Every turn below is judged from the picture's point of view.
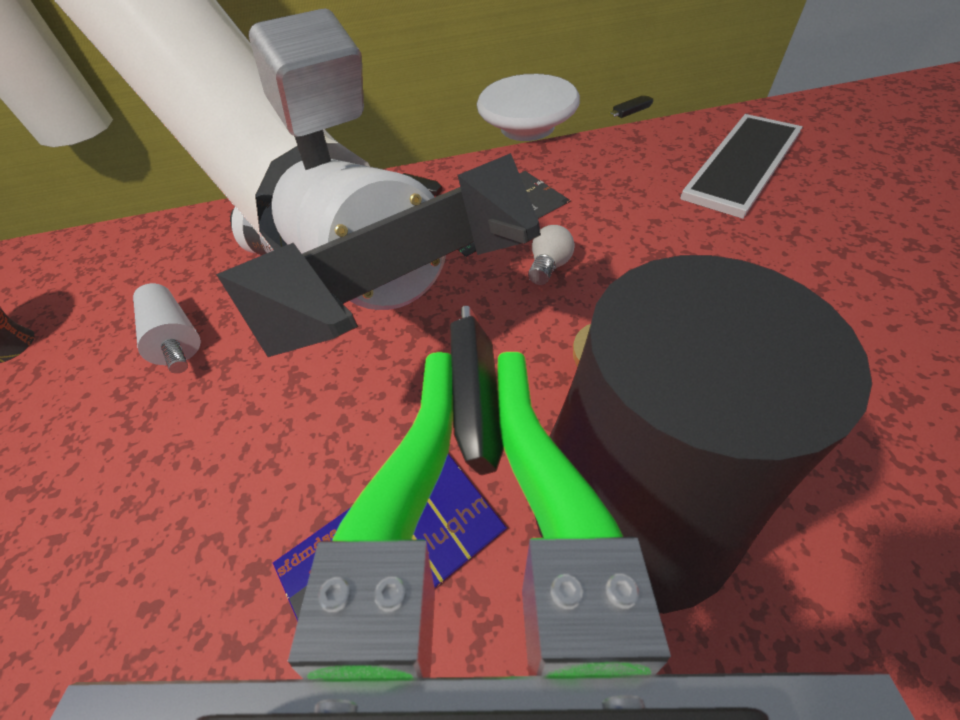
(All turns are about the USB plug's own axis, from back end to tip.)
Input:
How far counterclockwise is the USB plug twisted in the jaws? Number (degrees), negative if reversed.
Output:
+25

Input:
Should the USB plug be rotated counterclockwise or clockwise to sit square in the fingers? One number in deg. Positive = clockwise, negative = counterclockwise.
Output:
+25
